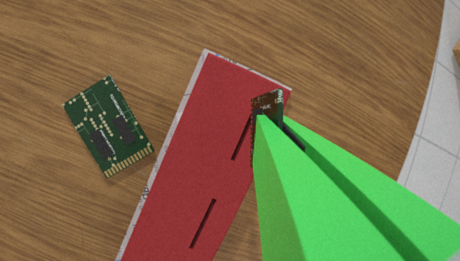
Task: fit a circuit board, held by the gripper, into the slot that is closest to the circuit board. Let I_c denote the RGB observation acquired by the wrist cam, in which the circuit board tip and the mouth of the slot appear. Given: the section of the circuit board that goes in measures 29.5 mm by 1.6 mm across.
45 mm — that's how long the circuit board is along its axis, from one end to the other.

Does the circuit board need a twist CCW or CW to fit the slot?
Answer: It needs a 23° twist CW.
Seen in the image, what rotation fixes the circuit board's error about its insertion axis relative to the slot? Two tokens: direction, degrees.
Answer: clockwise 23
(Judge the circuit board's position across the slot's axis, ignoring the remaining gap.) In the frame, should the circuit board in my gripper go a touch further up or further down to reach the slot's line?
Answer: down
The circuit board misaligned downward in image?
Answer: No
